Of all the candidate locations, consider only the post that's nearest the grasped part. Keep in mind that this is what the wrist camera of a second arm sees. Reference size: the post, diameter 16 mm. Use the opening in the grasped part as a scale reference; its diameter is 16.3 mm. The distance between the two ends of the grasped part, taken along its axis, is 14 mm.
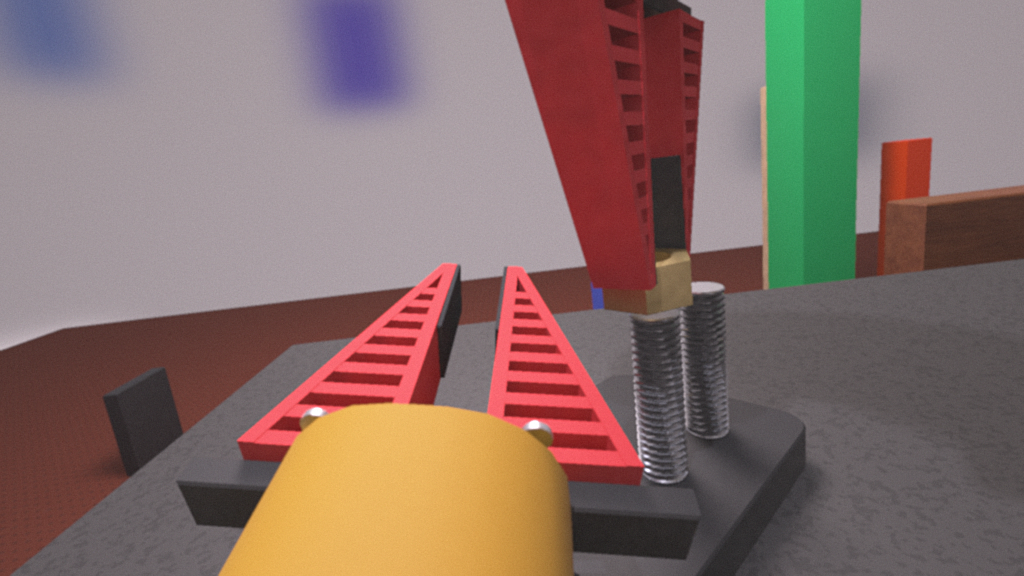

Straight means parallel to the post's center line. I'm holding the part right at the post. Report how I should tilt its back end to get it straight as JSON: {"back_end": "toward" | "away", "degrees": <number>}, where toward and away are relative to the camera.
{"back_end": "away", "degrees": 2.0}

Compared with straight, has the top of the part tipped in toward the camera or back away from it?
It has tipped 2.0 degrees in toward the camera.

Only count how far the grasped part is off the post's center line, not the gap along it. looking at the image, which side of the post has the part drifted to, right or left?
left

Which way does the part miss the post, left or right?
left
